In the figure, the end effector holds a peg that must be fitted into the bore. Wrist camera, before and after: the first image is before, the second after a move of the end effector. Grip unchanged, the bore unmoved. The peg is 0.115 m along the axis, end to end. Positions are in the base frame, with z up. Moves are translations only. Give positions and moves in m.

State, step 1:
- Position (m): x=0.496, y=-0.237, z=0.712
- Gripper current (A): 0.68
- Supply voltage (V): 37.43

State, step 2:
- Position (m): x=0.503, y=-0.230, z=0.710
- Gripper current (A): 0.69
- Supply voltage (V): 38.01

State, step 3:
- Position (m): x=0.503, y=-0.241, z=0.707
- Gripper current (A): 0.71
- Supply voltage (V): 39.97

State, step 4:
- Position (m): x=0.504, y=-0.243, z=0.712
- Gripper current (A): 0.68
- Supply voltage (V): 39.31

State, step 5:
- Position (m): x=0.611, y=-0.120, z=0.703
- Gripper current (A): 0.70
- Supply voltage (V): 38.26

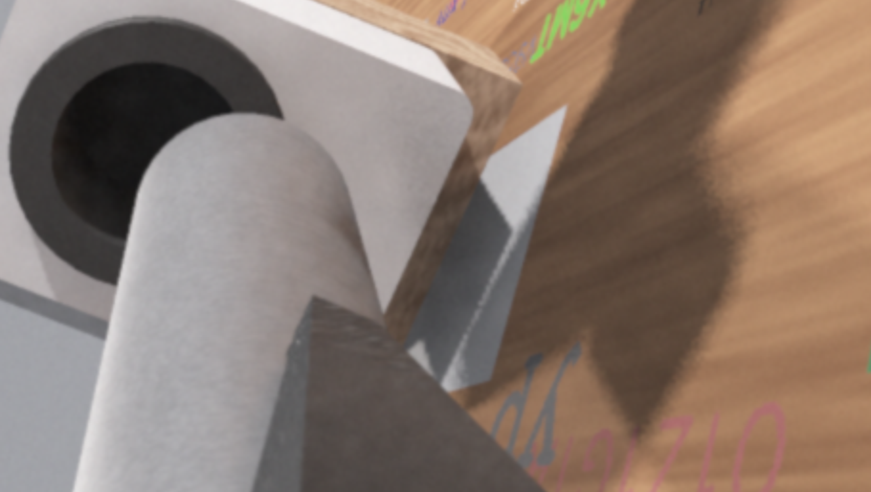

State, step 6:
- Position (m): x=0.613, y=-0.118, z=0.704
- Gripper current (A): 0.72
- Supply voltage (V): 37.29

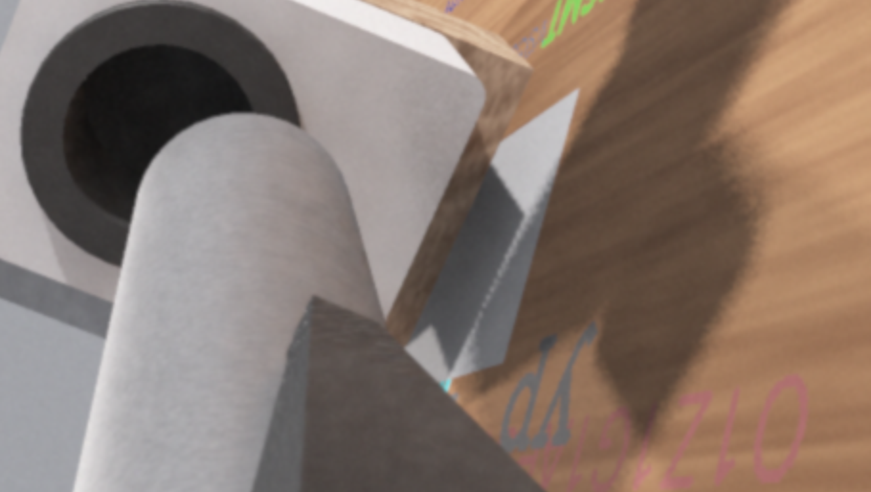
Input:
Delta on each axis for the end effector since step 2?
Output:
x=0.110, y=0.112, z=-0.006
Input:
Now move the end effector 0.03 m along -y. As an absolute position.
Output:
x=0.613, y=-0.148, z=0.704
